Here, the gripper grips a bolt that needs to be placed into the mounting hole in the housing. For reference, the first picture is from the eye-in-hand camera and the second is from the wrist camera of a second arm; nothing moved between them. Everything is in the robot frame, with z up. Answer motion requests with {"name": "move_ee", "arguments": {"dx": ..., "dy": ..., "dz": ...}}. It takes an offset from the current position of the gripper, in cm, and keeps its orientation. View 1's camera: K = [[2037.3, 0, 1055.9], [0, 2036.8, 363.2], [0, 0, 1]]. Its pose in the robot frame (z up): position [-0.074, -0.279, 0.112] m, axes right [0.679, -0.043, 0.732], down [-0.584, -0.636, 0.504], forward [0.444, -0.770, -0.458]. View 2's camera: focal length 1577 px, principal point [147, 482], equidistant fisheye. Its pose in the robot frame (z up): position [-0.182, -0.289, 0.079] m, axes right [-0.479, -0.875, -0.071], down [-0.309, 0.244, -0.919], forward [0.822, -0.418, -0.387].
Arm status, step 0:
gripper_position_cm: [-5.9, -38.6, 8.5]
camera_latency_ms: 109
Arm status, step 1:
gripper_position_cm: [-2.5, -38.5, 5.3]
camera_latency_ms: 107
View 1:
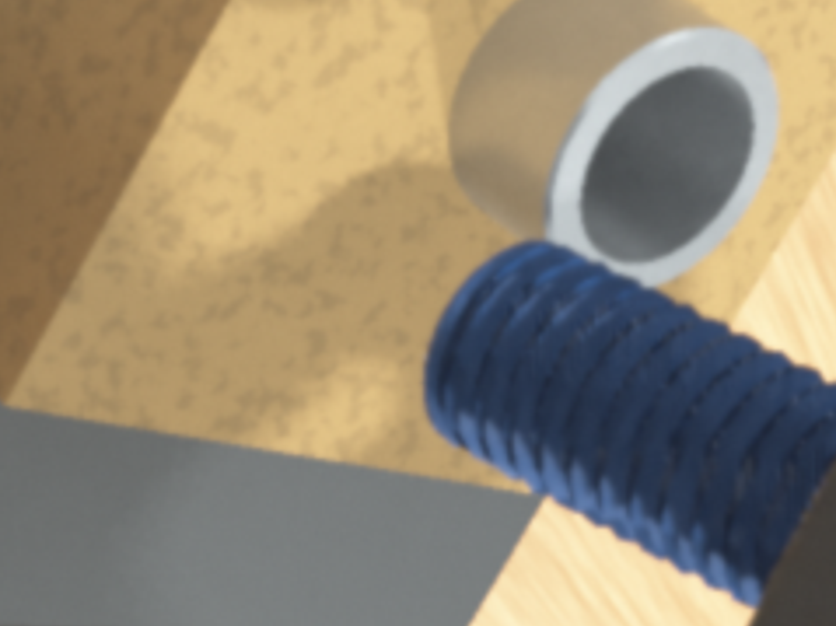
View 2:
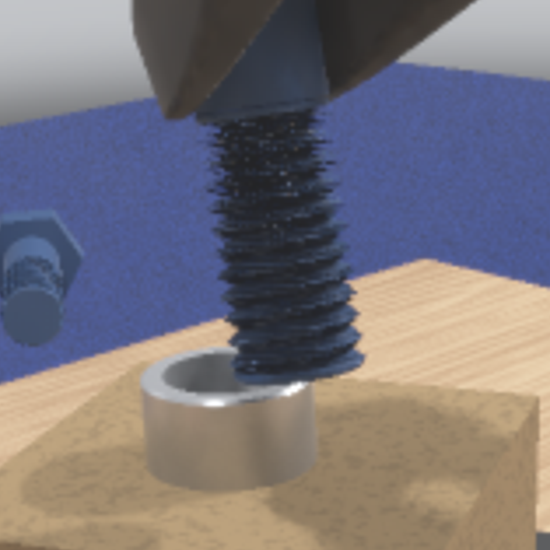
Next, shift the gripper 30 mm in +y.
{"name": "move_ee", "arguments": {"dx": 0.0, "dy": 3.0, "dz": 0.0}}

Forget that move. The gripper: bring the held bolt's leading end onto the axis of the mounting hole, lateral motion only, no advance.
{"name": "move_ee", "arguments": {"dx": 1.9, "dy": -0.2, "dz": 0.0}}

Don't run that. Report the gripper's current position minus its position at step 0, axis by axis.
[3.4, 0.1, -3.2]
